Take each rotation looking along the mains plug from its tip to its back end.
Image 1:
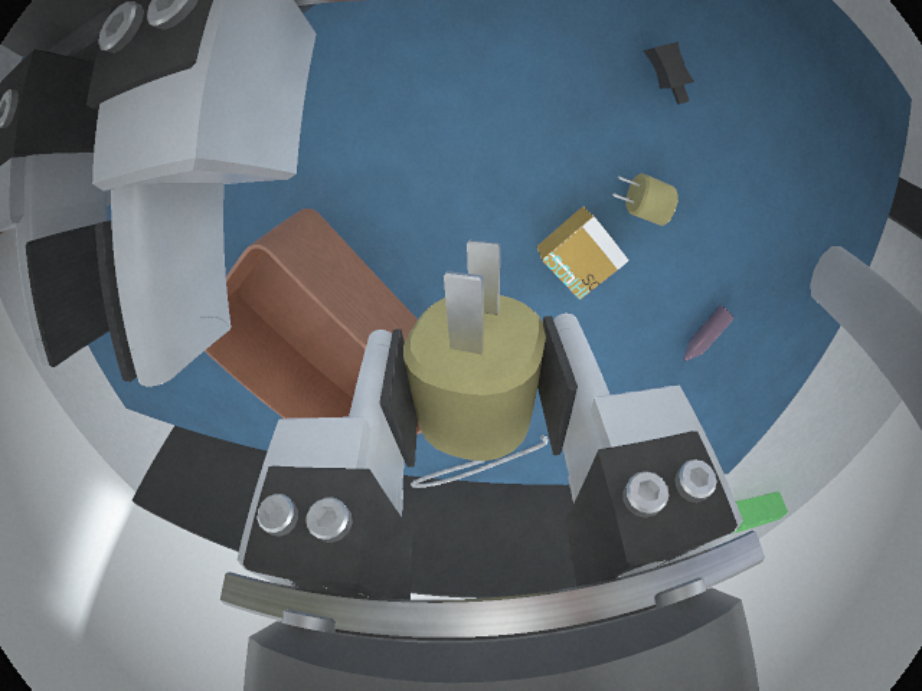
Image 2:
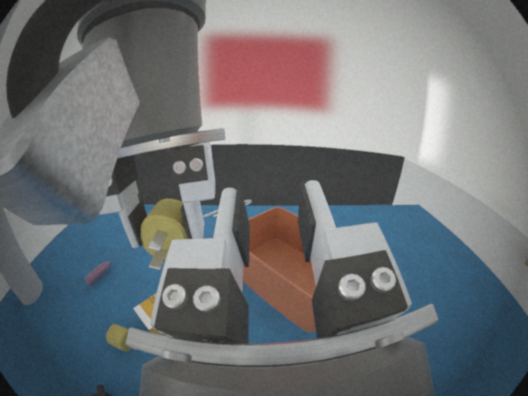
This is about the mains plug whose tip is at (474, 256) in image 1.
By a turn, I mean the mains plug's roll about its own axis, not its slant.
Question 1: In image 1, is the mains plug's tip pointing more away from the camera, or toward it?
toward
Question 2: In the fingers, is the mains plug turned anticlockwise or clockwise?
clockwise
